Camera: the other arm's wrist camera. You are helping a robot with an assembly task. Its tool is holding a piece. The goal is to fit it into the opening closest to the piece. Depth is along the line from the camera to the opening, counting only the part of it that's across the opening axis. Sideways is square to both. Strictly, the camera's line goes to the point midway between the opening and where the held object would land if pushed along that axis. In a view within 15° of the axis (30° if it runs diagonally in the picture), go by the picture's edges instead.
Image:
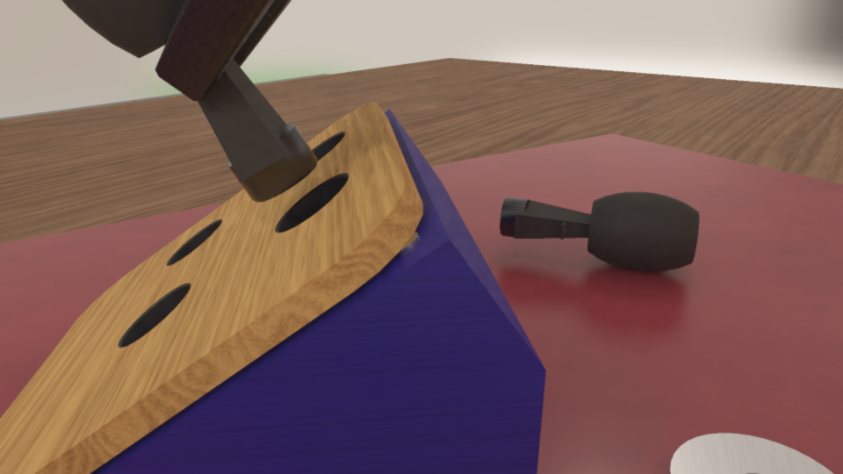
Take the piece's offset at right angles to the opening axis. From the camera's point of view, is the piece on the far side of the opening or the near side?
The far side

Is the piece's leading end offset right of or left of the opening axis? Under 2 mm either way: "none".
none

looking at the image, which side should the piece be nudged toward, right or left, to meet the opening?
right

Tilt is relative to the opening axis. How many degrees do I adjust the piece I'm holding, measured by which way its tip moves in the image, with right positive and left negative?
6°
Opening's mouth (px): [311, 202]
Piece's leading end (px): [286, 181]
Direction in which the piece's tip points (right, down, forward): [0.47, 0.79, 0.39]
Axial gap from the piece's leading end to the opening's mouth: 7 mm
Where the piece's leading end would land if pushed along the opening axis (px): [303, 202]
